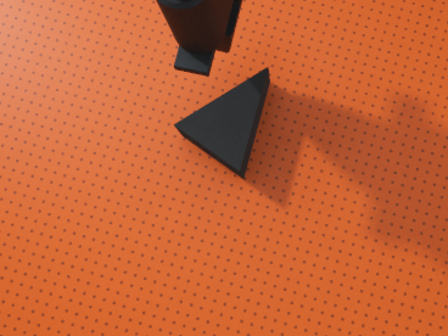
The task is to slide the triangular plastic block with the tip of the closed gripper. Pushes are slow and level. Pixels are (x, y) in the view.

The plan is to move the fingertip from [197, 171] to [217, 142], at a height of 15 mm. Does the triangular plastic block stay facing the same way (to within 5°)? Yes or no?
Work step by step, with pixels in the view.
In the view, it goes mostly up.
The center of mass is at [229, 126].
The push's line passes through the center of mass.
Pushing up, through the center of mass, slides it with almost no turn.
Answer: Yes
